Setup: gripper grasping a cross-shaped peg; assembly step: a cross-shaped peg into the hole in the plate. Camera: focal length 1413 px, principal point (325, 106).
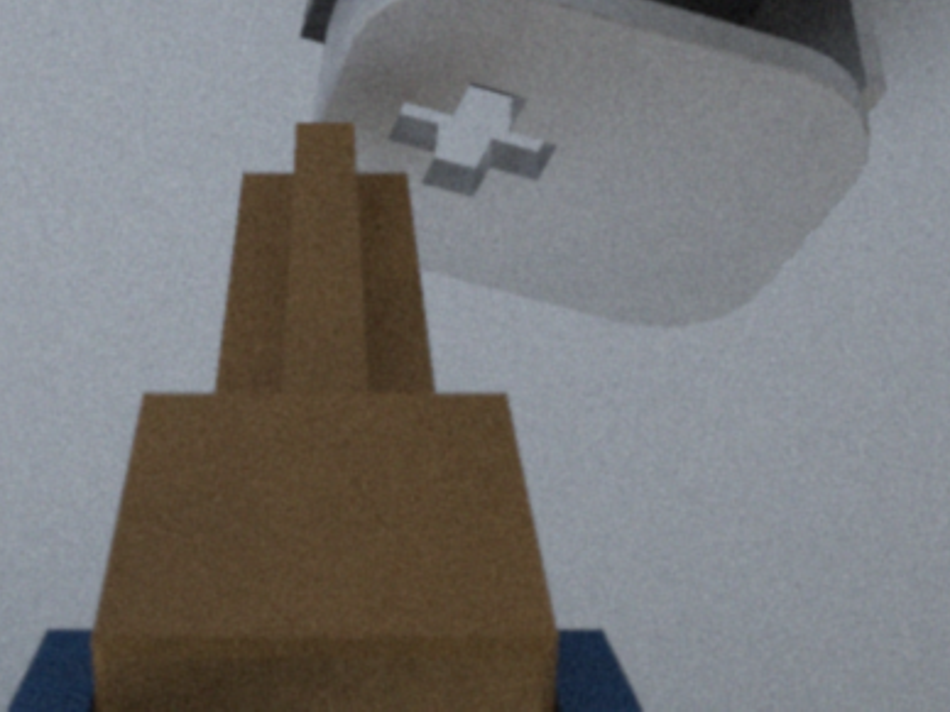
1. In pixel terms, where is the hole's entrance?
(472, 142)

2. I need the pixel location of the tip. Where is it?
(325, 198)

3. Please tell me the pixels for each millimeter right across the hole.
7.0

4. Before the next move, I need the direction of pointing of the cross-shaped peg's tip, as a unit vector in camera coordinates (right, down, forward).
[0.00, -0.38, 0.93]

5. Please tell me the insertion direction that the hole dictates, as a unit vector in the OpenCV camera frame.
[0.13, -0.72, 0.69]

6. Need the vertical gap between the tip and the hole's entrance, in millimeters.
14.4

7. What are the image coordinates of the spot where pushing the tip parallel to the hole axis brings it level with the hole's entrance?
(337, 122)

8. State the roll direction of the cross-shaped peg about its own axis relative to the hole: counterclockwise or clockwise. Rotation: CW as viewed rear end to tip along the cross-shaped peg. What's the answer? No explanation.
counterclockwise

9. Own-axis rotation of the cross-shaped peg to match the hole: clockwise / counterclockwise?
clockwise

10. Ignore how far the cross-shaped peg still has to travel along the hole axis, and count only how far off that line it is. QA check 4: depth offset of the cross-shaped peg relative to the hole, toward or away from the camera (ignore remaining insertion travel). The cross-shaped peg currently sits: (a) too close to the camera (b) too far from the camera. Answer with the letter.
a

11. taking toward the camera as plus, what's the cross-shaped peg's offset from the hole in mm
+0.8 mm

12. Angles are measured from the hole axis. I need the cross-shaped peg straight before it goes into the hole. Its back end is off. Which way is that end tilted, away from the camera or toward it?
Toward the camera.

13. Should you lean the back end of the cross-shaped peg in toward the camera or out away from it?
away

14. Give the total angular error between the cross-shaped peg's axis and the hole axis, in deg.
25
